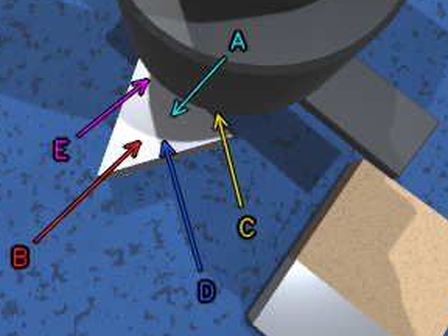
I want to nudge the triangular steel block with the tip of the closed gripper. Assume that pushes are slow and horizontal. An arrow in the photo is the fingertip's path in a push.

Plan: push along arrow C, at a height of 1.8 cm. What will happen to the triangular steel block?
It slides, and turns counterclockwise by about 30° (seen from above).
